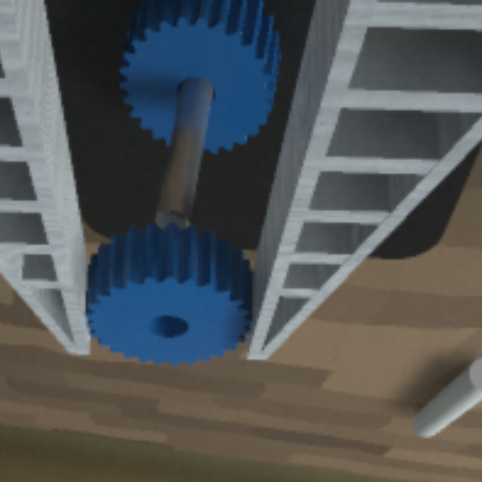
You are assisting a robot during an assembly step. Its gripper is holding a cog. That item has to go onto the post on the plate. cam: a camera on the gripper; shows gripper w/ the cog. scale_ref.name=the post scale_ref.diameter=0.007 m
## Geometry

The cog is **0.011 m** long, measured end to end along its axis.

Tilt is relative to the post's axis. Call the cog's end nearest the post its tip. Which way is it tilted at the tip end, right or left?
left
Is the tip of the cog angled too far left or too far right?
Too far left
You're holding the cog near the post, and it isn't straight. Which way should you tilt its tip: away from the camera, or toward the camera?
toward
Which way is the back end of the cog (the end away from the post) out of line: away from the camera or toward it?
Toward it
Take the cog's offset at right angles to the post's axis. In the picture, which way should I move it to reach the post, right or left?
left
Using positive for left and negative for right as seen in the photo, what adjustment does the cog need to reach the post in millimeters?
+1.6 mm
